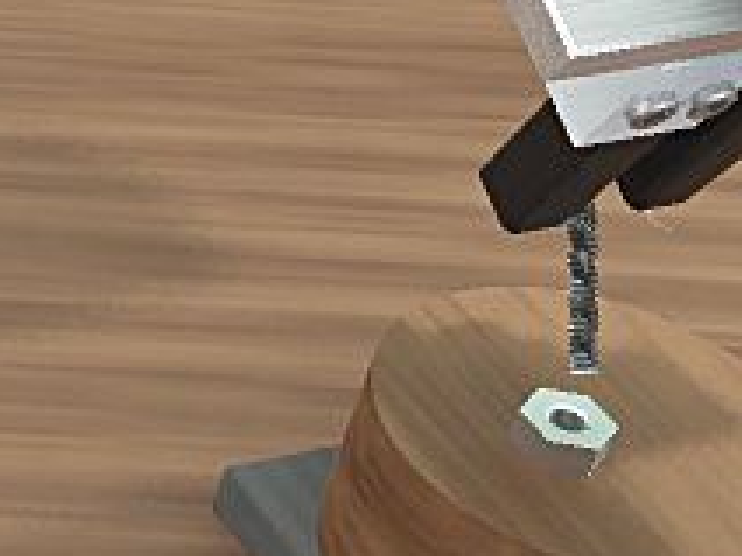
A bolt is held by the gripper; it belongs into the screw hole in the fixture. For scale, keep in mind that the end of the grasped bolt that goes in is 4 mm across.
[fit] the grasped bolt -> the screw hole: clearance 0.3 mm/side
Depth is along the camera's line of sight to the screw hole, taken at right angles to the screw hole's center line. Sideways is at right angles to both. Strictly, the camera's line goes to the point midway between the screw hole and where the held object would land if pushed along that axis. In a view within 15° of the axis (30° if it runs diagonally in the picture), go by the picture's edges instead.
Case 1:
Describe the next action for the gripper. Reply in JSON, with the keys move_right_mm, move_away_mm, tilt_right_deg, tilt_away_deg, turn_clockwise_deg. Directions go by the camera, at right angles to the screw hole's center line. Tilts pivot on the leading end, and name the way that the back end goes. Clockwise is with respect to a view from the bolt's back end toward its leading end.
{"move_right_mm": 0.5, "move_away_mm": -2.3, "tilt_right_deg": 23, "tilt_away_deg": -26, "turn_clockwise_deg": 0}
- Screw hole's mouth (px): (569, 418)
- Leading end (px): (584, 373)
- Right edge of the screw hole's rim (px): (587, 425)
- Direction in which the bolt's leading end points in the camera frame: [0.06, 0.98, 0.18]
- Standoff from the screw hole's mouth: 0.54 cm
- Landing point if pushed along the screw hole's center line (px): (569, 407)
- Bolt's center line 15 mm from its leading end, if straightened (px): (626, 274)
